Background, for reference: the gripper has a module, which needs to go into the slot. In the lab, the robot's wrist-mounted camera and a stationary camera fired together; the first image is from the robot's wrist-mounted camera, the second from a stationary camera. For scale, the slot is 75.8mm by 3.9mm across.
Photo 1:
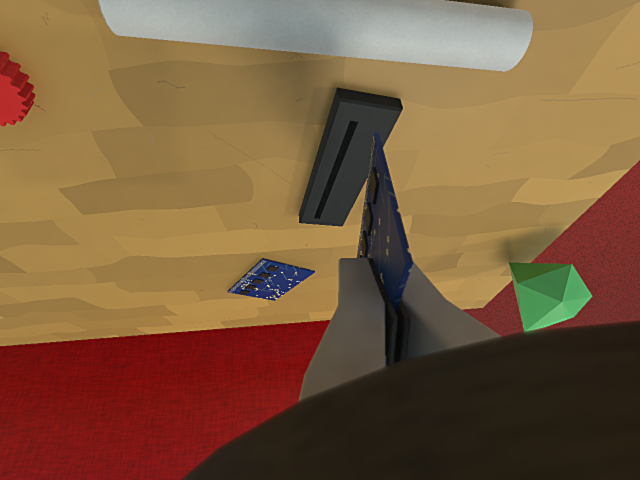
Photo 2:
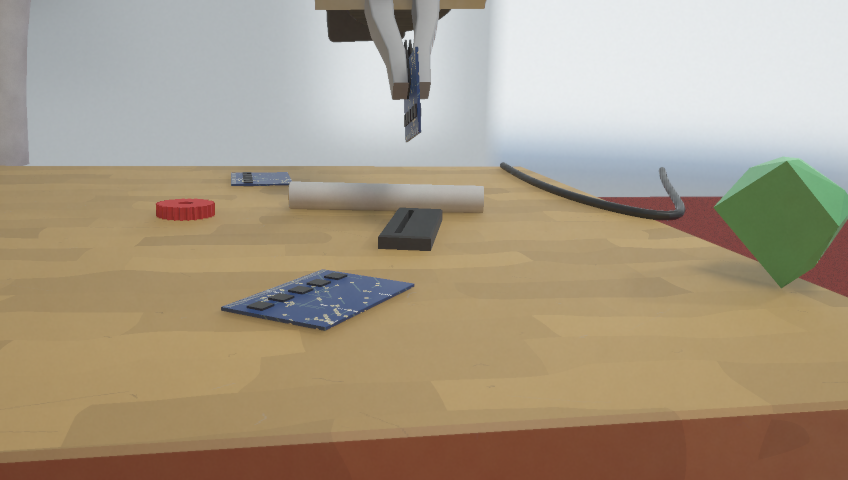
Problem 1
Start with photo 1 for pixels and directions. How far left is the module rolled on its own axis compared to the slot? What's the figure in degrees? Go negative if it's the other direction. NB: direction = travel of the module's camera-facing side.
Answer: 13
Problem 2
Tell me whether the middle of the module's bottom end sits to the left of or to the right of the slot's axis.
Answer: Right
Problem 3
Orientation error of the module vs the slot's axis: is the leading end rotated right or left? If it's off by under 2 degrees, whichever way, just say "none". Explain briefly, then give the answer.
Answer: Leading end at (364, 217)
10 mm back along its center line: (367, 236)
If it were straight, that would be at (367, 239)
The difference has a component of 0.3 px left
At about 2.72 px/mm, that's 0.3 / 2.72 = 0.1 mm
Its tail end leans asin(0.1 / 10) = 1° that way, so its leading end points right
Answer: none
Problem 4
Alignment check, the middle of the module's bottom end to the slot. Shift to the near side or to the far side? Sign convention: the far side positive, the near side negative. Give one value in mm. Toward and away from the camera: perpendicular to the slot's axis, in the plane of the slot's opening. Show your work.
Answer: Photo 1: leading end at (364, 217), slot at (332, 178)
Photo 2: leading end at (412, 137), slot at (405, 220)
Let g be the gap along the axis, d the offset away from photo 1's camera, and s the offset to the right in photo 1
s ≈ 11.8 mm
In photo 1 it looks 16.3 mm out along the axis: 0.75 g + 0.66 d - 0.03 s = 16.3
In photo 2 it looks 52.6 mm out along the axis: 0.98 g - 0.18 d + 0.05 s = 52.6
Solving: g = 47.7 mm, d = -29.0 mm
Answer: 29.0
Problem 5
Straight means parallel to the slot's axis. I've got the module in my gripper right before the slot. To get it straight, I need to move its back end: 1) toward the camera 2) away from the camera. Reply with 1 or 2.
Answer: 2
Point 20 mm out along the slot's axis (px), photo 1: (335, 208)
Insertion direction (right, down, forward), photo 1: [-0.06, -0.85, 0.52]
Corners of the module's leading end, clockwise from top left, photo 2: (405, 142), (418, 132), (421, 132), (407, 142)
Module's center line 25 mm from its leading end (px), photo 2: (411, 98)
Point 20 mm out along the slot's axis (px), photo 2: (405, 188)
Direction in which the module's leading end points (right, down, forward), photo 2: [0.04, 1.00, 0.04]
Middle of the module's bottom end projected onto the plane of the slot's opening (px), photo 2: (411, 211)
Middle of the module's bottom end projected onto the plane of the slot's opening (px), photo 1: (350, 133)
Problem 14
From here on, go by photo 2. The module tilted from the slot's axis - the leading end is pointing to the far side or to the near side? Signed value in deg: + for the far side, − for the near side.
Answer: -10
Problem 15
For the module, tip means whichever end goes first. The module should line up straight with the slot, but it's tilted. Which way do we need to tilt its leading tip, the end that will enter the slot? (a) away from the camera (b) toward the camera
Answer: a
